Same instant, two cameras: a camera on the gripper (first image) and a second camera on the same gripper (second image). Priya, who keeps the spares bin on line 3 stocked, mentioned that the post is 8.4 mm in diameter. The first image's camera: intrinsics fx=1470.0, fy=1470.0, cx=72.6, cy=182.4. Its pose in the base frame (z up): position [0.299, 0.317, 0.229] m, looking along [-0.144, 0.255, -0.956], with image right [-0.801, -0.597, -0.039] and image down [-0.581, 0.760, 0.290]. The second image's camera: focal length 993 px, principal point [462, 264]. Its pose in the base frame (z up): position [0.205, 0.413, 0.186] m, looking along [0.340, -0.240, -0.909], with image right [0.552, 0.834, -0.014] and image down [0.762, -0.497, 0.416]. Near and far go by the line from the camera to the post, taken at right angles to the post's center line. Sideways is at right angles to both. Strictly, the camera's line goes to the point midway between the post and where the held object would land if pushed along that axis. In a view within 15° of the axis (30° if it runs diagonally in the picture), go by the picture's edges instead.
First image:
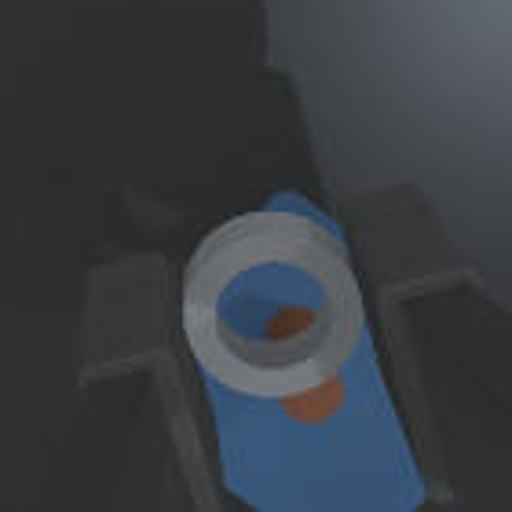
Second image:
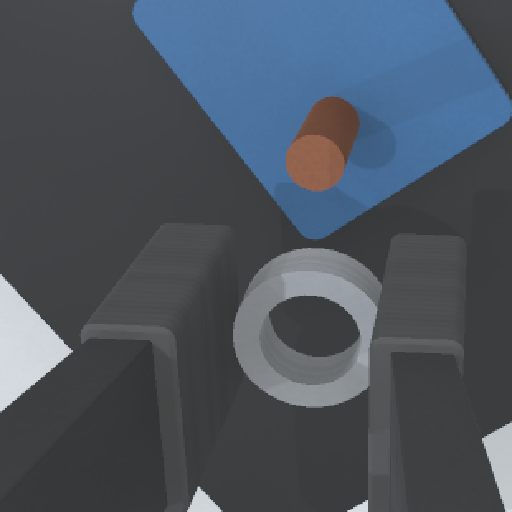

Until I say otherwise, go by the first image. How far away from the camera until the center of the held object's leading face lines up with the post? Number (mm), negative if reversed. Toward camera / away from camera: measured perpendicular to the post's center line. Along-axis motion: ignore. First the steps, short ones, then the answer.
The first image: leading end at [268, 290], post at [311, 393]
The second image: leading end at [317, 314], post at [314, 163]
Let g be the gap along the axis, d the offset away from the first image's camera, and s the offset to the right in the first image
s ≈ -1.9 mm
In the first image it looks -13.1 mm out along the axis: 0.44 g + 0.9 d + 0.01 s = -13.1
In the second image it looks 19.2 mm out along the axis: 0.36 g - 0.86 d + 0.36 s = 19.2
Solving: g = 9.5 mm, d = -19.2 mm
Final answer: 19.2
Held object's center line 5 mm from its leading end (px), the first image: [271, 306]
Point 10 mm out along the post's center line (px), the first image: [320, 428]
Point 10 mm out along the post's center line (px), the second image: [303, 187]
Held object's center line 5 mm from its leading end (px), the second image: [313, 331]
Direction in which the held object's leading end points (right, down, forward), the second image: [-0.01, -0.40, 0.92]
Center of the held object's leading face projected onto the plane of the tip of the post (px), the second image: [326, 285]
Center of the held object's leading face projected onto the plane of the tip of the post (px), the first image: [262, 263]
